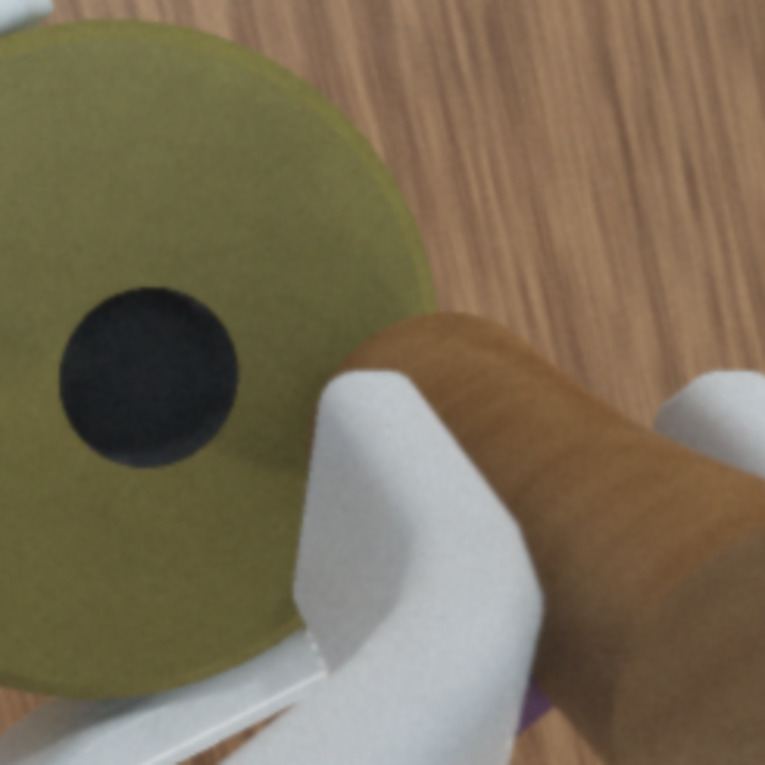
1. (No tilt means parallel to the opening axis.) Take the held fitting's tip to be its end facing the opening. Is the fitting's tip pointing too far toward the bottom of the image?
No
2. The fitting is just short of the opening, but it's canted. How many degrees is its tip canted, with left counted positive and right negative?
+4.0°
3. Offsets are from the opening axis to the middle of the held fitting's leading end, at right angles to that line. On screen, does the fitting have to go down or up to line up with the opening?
Up
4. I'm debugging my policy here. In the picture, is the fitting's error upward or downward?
Downward
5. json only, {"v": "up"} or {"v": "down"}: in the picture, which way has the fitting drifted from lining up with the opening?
{"v": "down"}
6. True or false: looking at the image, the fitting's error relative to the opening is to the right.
True
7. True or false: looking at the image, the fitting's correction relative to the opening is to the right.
False
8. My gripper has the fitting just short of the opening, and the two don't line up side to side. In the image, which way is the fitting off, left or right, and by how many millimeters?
Right, 15.1 mm
